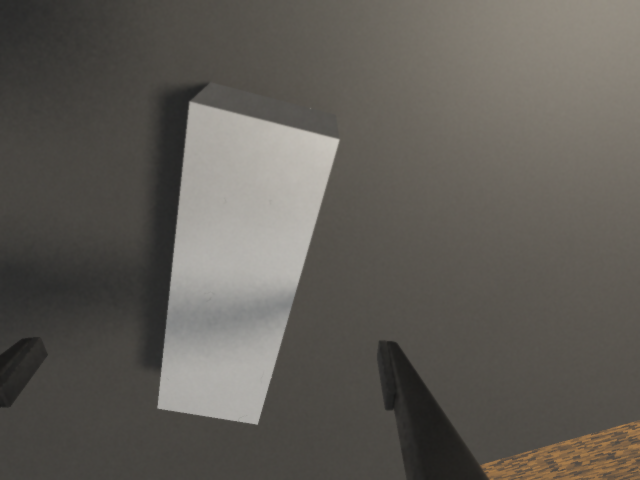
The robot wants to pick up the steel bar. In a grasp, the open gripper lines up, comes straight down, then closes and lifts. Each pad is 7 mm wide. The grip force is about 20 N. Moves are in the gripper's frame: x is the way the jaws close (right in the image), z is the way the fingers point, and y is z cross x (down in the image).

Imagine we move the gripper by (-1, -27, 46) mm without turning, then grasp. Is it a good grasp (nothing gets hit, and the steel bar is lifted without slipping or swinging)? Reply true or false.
false

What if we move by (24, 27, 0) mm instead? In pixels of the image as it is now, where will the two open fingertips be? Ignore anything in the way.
(148, 410) and (445, 412)

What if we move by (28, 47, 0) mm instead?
(172, 449) and (448, 451)

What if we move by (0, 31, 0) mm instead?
(75, 418) and (369, 420)

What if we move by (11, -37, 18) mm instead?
(82, 197) and (422, 202)

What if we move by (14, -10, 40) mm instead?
(137, 241) and (405, 245)

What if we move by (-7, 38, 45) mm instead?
(113, 335) and (339, 337)
